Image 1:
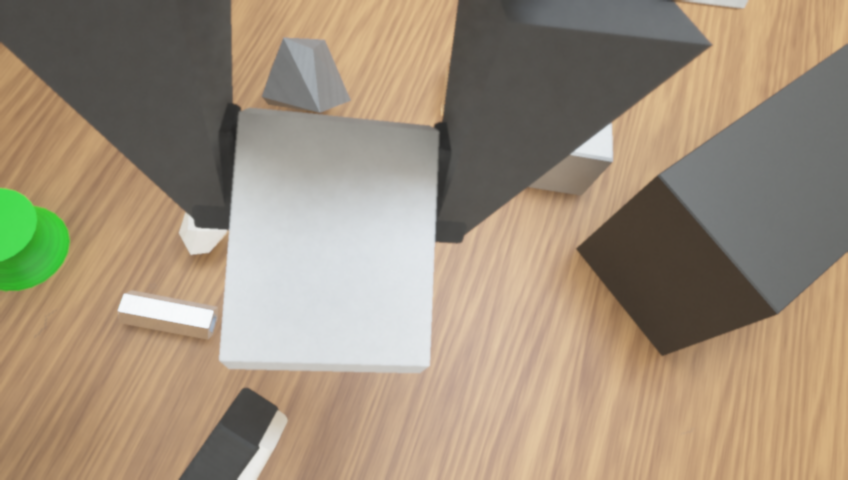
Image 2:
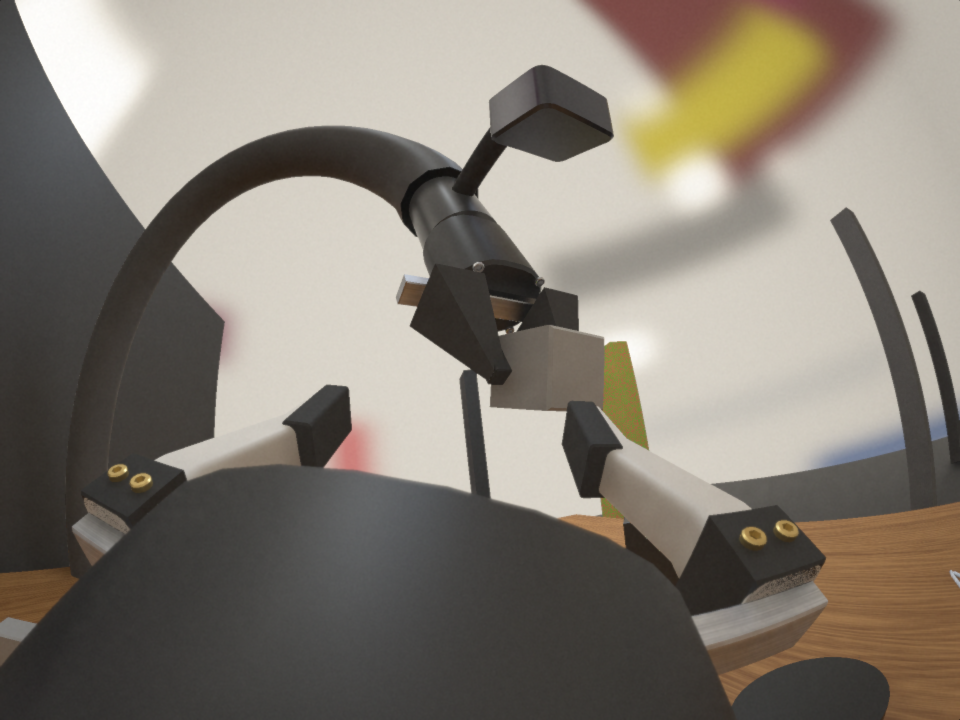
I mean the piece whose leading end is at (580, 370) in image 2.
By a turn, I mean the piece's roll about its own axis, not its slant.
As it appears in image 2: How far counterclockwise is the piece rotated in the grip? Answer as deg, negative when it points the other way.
-2

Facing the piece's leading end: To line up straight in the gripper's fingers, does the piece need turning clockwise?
no

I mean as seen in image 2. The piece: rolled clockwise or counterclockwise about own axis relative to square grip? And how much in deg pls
2° clockwise
